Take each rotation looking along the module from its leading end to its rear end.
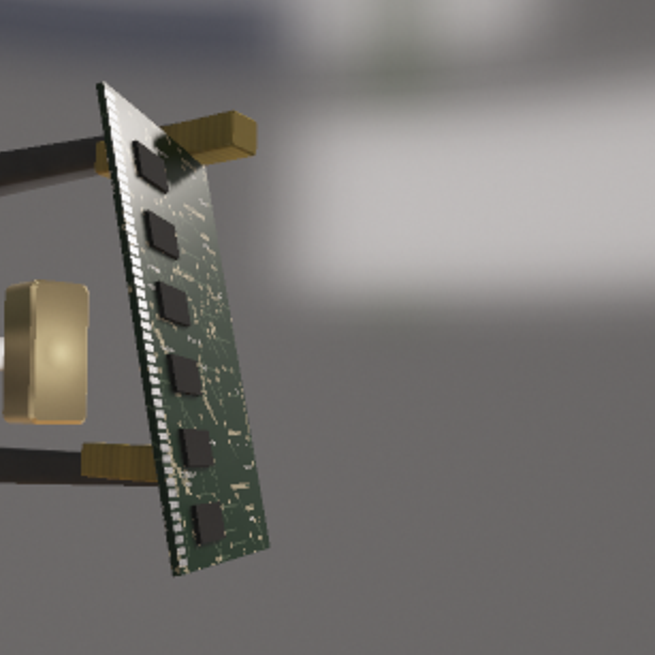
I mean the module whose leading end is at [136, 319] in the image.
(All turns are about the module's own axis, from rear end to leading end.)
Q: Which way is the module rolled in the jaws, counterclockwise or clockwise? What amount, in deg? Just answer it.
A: 12.3° counterclockwise

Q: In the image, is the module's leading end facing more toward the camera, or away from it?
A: toward
